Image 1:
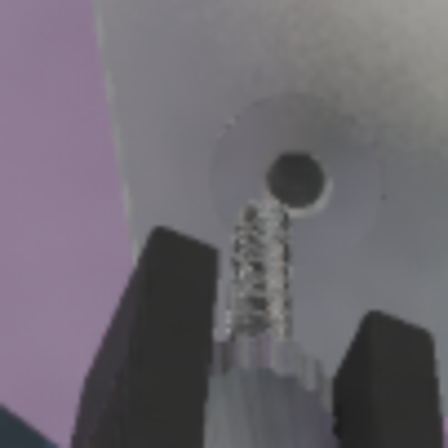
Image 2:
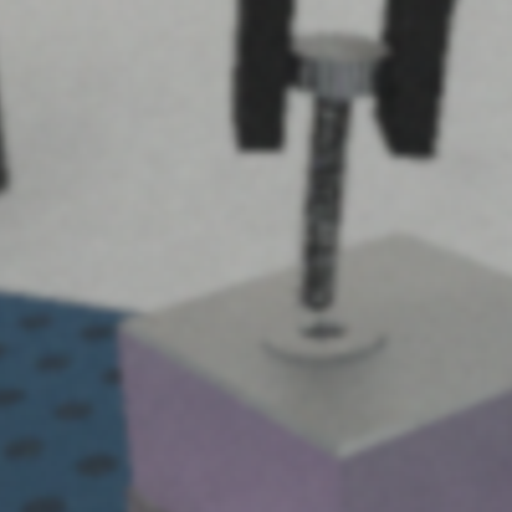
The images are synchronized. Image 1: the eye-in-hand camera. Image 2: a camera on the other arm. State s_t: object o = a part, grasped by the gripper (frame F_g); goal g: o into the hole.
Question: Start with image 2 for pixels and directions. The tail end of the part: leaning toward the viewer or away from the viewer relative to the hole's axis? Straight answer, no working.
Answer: toward

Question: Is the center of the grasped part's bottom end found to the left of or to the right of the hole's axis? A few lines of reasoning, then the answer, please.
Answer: Tip at (314, 303), hole at (324, 328)
Gap along the axis ≈ 5.5 mm
Pushed straight in, it lands at (316, 338)
Its miss has a component of 8.5 px to the left
Scale that way ≈ 6.85 px/mm
Offset = 8.5 / 6.85 = 1.2 mm
So: left

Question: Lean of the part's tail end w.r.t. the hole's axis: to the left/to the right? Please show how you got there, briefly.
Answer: Tip at (314, 303)
30 mm back along its center line: (332, 105)
If it were straight, that would be at (301, 102)
The difference has a component of 30.2 px to the right
At about 7.33 px/mm, that's 30.2 / 7.33 = 4.1 mm
Its tail end leans asin(4.1 / 30) = 8° that way, so its tip points to the left
So: right

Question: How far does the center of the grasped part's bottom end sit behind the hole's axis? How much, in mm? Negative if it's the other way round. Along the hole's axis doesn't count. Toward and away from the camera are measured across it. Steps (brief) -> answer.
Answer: Image 2: tip at (314, 303), hole at (324, 328)
Image 1: tip at (263, 223), hole at (295, 183)
Let g be the gap along the axis, d the offset away from image 2's camera, and s the offset to the right in image 2
s ≈ -1.2 mm
In image 2 it looks 3.7 mm out along the axis: 0.91 g + 0.41 d = 3.7
In image 1 it looks 4.9 mm out along the axis: 0.38 g - 0.91 d + 0.18 s = 4.9
Solving: g = 5.6 mm, d = -3.3 mm
So: -3.3
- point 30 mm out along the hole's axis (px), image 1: (256, 305)
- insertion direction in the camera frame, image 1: [0.15, -0.18, 0.97]
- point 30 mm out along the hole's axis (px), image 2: (312, 133)
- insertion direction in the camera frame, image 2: [0.08, 0.93, 0.36]
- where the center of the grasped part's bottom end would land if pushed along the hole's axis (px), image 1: (270, 203)

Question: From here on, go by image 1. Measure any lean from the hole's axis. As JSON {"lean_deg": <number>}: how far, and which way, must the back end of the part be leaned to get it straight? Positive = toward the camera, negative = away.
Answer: {"lean_deg": 3}

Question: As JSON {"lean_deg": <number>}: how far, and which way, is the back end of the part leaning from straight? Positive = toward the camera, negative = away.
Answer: {"lean_deg": -3}
